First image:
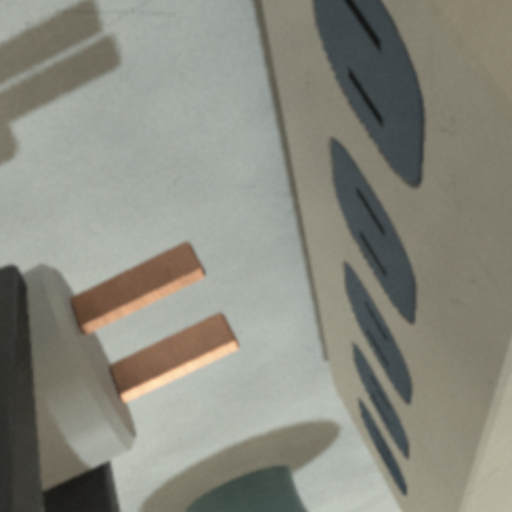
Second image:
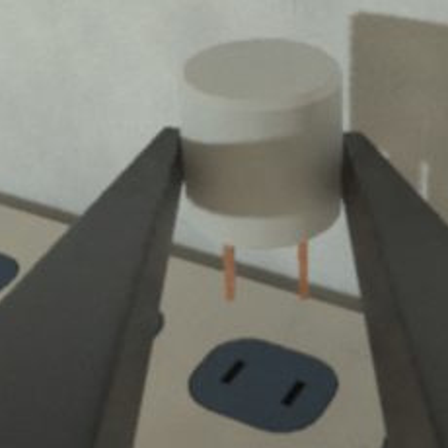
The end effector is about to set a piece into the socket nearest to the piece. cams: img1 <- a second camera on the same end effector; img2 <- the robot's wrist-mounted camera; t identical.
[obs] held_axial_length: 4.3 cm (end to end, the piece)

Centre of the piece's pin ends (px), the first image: (215, 294)
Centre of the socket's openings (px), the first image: (371, 233)
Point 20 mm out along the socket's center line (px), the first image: (223, 304)
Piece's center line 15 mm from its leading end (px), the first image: (108, 345)
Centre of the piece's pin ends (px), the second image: (267, 290)
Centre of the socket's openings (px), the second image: (263, 382)
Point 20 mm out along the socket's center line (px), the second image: (259, 295)
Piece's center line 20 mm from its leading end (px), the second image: (263, 193)
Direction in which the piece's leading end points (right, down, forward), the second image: [0.04, 0.88, 0.48]
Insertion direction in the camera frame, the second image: [0.04, 0.88, 0.48]
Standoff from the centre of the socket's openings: 20.4 mm
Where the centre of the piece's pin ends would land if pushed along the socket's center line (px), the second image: (270, 379)
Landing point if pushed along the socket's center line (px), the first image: (366, 221)
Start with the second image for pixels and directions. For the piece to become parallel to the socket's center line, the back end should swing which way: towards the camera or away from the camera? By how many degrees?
0°
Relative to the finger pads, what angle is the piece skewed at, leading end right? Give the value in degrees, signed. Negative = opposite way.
3
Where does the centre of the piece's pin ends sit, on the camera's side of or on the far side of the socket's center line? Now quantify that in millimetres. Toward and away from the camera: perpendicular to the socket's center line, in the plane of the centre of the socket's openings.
0.7 mm to the far side
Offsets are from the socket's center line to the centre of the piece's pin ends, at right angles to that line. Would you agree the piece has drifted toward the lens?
No
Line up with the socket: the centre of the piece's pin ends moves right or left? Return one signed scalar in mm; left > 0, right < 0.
1.5
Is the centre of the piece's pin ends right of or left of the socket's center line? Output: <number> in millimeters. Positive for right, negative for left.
1.5
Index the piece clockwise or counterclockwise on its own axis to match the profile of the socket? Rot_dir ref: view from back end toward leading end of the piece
Clockwise
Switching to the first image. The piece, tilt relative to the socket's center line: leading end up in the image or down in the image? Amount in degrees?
0°
